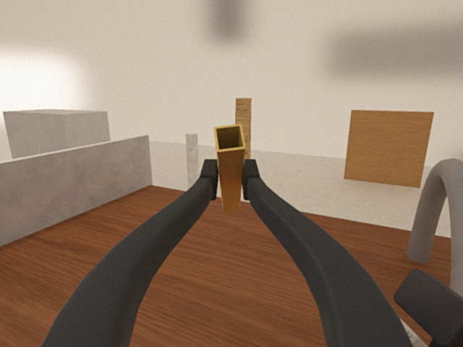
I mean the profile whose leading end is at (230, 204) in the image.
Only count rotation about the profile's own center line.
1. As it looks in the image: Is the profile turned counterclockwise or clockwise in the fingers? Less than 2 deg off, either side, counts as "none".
Counterclockwise
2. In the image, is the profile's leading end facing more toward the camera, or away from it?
Away
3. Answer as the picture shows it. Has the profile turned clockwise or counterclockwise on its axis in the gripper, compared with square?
Counterclockwise
